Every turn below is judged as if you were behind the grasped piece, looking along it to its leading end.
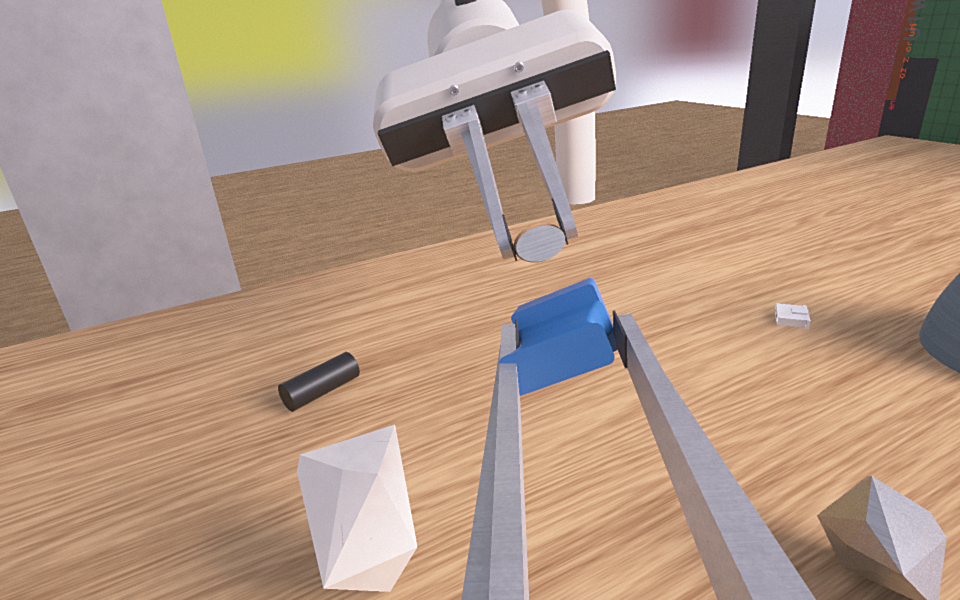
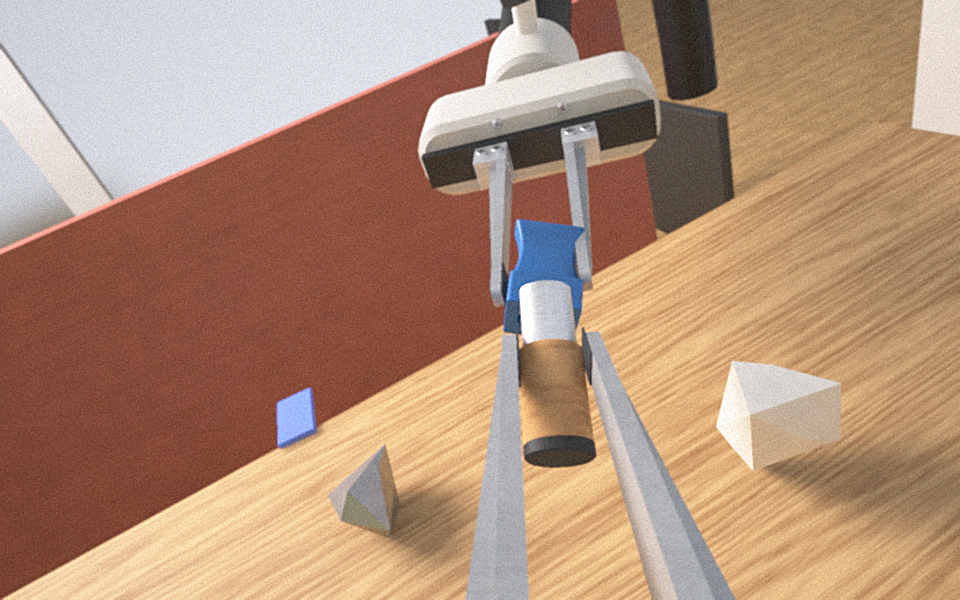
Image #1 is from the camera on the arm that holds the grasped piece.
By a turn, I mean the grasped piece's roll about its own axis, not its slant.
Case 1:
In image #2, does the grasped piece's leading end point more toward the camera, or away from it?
toward
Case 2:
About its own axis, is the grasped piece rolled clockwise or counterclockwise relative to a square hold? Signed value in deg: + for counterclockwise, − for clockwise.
18
